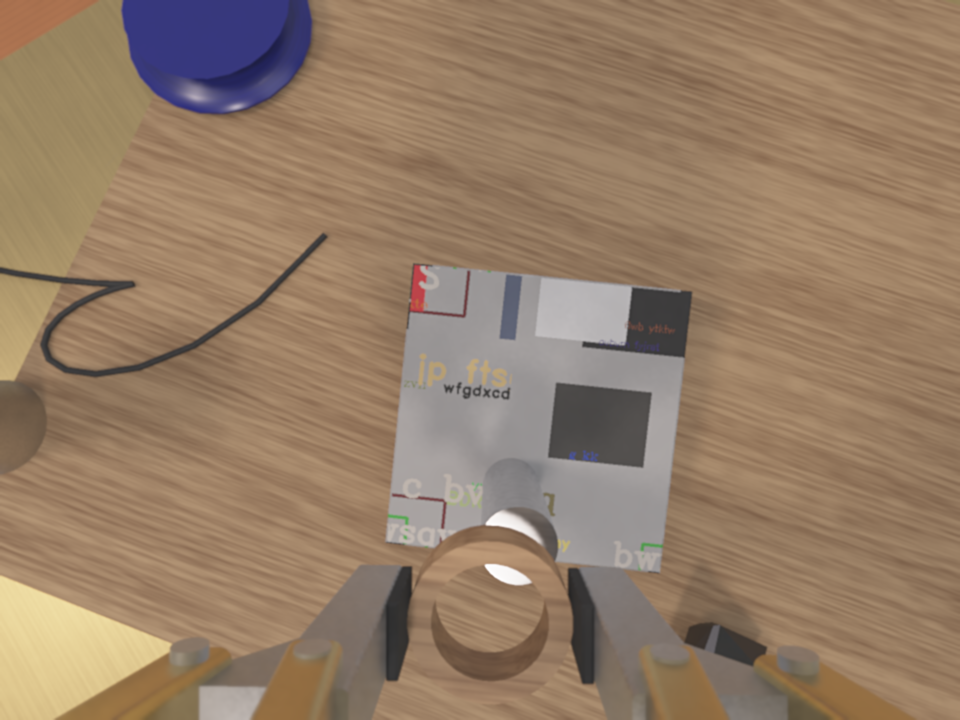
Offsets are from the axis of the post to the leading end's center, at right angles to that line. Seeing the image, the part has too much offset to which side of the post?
The left
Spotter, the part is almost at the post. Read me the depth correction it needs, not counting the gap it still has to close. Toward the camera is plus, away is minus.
+6.7 mm
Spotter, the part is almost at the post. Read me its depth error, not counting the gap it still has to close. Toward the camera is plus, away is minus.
-6.7 mm
